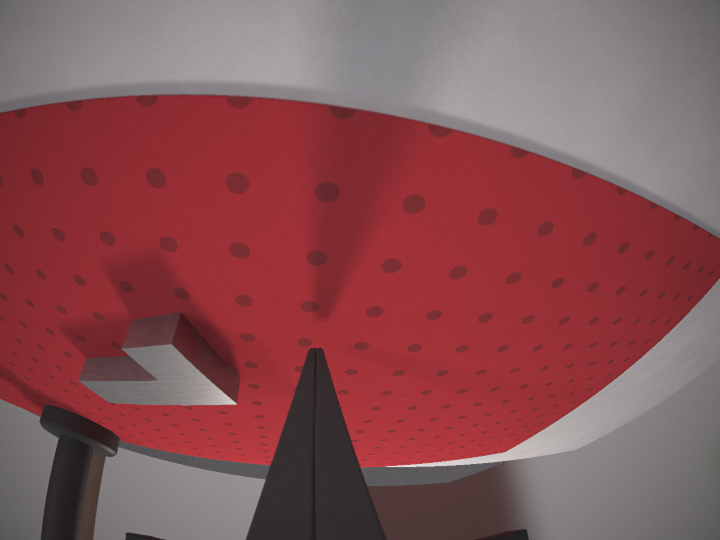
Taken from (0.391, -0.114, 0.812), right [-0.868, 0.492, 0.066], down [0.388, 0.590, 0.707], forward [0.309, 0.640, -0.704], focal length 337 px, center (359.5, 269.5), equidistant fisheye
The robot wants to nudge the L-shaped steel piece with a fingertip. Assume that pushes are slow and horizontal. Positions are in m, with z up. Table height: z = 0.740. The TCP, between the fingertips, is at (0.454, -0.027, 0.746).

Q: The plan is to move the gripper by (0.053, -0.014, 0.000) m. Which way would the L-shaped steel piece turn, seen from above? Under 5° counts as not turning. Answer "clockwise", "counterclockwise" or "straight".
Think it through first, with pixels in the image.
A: The push goes from (316, 351) to (198, 368).
In the image, it goes mostly left.
The center of mass is at (154, 375).
The push's line passes through the center of mass.
Pushing left, through the center of mass, slides it with almost no turn.
Answer: straight

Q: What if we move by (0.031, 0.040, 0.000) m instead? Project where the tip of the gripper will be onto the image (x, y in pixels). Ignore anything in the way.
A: (313, 403)

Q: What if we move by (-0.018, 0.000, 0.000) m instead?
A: (357, 336)

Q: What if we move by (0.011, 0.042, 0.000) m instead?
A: (348, 395)
